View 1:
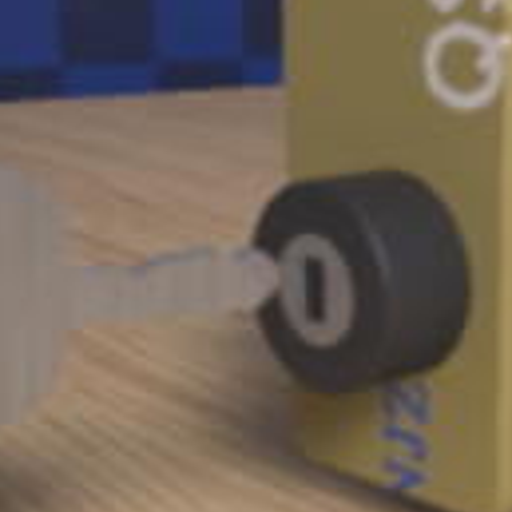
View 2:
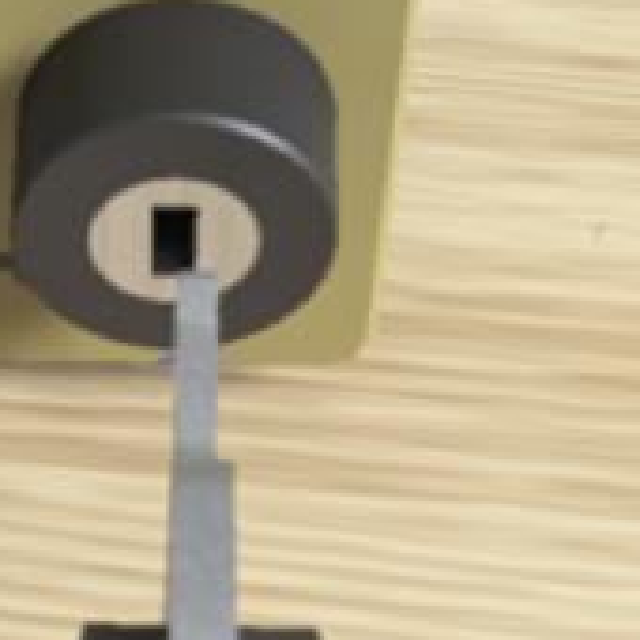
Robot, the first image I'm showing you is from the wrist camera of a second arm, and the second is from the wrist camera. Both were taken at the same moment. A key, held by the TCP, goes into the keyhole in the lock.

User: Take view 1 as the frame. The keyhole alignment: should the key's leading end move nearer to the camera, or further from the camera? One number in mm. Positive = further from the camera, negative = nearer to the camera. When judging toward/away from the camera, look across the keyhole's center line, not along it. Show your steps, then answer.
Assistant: View 1: tip at [271, 272], keyhole at [314, 290]
View 2: tip at [196, 281], keyhole at [174, 241]
Let g be the gap along the axis, d the offset away from view 1's camera, and s the offset downward in view 1
s ≈ -2.8 mm
In view 1 it looks 4.1 mm out along the axis: 0.78 g + 0.62 d + 0.01 s = 4.1
In view 2 it looks 1.7 mm across the axis (right is positive): -0.96 d + 0.28 s = 1.7
Solving: g = 7.3 mm, d = -2.6 mm
=> 2.6
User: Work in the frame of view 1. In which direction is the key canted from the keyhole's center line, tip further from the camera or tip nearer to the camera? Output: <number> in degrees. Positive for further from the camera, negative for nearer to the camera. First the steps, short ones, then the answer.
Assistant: If it were straight, the key would be seen about 53° from end-on
It's seen about 52° from end-on
Its tail end leans 53 - 52 = 1° nearer to the camera, so its tip points further from the camera
=> 1
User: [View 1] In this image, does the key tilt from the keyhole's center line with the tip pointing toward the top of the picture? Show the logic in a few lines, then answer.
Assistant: Tip at [271, 272]
30 mm back along its center line: [13, 293]
If it were straight, that would be at [14, 322]
The difference has a component of 28.8 px toward the top of the picture
At about 10.88 px/mm, that's 28.8 / 10.88 = 2.6 mm
Its tail end leans asin(2.6 / 30) = 5° that way, so its tip points toward the bottom of the picture
=> No
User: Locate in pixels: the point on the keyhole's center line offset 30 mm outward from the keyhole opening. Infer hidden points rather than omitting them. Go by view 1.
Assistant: [77, 340]
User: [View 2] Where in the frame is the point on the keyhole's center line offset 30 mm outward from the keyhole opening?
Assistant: [169, 561]
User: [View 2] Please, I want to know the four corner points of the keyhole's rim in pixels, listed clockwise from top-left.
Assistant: [151, 205], [199, 205], [195, 277], [149, 276]
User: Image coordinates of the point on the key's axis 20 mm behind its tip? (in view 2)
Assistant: [195, 480]
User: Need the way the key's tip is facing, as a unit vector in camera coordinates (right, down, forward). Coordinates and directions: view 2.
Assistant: [0.04, -0.79, 0.61]
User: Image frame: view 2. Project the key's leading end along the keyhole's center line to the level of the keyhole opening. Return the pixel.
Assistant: [197, 208]
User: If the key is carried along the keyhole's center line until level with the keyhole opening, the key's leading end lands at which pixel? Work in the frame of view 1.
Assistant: [323, 262]
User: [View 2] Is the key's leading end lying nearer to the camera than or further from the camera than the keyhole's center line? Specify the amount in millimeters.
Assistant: 3.4 mm nearer
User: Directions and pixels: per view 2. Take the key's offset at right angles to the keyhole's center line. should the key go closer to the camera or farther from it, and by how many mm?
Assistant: farther from the camera, 3.4 mm
